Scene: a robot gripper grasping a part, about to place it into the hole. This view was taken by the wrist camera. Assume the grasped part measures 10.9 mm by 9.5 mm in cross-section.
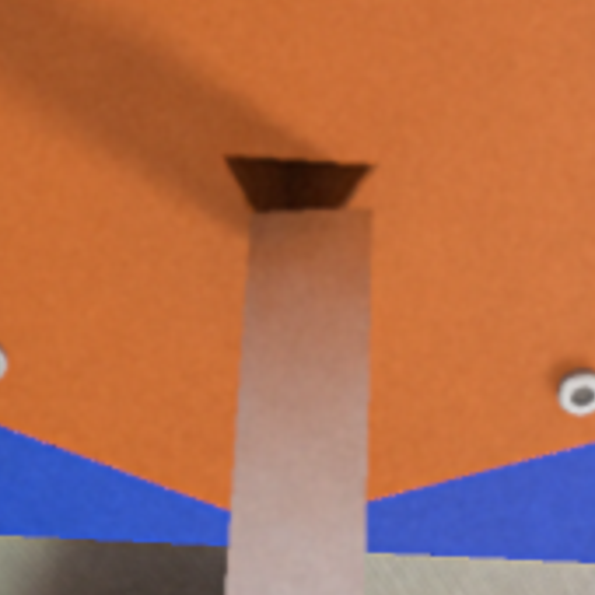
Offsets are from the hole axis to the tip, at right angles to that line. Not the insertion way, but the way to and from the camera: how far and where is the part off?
2.5 mm too far from the camera

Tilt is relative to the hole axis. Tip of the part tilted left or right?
Right

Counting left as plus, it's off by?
-1.7 mm

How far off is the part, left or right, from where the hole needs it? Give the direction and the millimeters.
1.7 mm right

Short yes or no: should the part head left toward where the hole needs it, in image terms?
Yes

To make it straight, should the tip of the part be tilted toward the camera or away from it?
The tip should be tilted 12° away from the camera.

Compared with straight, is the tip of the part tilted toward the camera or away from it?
The tip is tilted 12° toward the camera.

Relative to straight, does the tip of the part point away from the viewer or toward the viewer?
toward

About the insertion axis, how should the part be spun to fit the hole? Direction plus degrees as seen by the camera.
CW 10°

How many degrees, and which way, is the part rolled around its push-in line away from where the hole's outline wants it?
10° counterclockwise.

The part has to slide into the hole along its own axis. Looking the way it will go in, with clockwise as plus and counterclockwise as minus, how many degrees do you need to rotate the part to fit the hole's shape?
+10°
